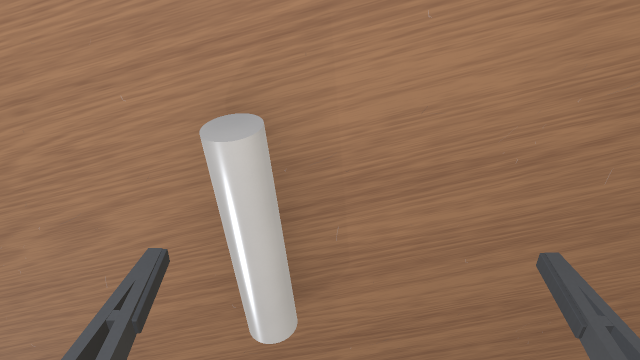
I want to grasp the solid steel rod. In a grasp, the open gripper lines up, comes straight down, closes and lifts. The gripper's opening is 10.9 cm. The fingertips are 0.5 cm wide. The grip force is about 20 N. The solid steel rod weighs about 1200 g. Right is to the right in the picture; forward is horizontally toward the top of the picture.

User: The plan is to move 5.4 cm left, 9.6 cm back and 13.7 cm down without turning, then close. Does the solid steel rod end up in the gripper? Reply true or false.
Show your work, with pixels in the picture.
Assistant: Open fingertips: (169, 226) and (336, 228)
Their height above the table: 0.5 cm
Way in: clear.
The fingers overlap it by 3.0 cm from their tips.
Width at the pads: 3.5 cm
Once gripped, the pads press on it about 5° from head-on.
Weight: about 1200 g
Center of mass: (255, 239), 0.0 cm horizontally from the middle of where it's gripped
The pads can hold that.
Answer: true

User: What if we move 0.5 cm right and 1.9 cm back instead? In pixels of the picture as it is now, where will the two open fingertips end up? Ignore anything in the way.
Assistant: (195, 300) and (538, 304)
